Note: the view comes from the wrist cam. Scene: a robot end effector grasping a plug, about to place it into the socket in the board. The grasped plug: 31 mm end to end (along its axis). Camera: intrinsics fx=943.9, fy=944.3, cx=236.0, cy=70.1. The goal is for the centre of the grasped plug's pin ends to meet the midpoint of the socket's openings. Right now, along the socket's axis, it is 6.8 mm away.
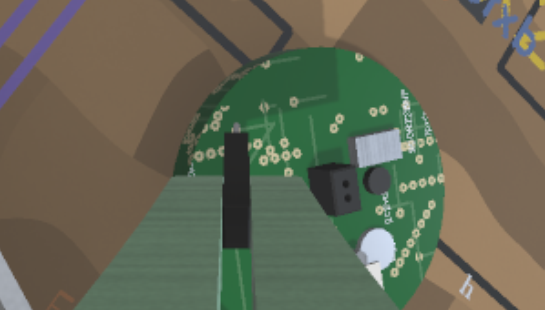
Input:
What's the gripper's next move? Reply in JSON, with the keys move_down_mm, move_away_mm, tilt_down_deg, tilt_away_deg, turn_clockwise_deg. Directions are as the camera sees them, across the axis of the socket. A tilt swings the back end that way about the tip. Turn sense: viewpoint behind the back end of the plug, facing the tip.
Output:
{"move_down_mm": 7.1, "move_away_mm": 26.4, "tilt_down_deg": -24, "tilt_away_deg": 25, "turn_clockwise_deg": -4}
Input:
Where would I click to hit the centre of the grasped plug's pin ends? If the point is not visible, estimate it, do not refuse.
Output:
[236, 133]
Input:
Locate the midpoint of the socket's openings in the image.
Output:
[347, 191]
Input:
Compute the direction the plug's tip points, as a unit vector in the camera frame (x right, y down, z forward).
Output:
[0.00, -0.32, 0.95]
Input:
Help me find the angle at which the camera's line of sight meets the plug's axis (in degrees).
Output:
22 deg
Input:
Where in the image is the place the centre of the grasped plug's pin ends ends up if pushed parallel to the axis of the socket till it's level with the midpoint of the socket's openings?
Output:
[217, 131]
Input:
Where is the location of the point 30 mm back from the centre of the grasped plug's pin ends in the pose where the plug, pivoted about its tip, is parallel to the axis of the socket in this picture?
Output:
[345, 141]
